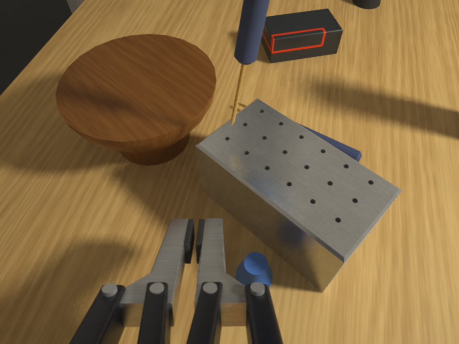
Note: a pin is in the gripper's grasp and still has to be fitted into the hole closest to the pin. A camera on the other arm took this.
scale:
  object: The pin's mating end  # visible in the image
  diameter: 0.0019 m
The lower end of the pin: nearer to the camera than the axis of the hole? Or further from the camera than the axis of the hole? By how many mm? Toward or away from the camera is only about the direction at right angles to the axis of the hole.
nearer, 1.7 mm
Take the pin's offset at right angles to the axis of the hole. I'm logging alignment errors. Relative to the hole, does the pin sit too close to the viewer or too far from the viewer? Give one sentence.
It sits too close to the viewer.
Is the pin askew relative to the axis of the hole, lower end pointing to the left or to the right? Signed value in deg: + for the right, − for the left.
-10
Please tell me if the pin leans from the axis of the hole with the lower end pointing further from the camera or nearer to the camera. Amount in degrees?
nearer, 10 degrees
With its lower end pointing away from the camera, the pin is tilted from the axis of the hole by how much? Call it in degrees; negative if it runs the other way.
-10
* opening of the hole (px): (227, 138)
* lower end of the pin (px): (231, 125)
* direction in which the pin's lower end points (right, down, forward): [-0.15, 0.70, 0.70]
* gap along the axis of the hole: 11.3 mm
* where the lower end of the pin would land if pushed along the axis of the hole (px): (231, 141)
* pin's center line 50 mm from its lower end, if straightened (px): (230, 30)
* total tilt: 14 degrees
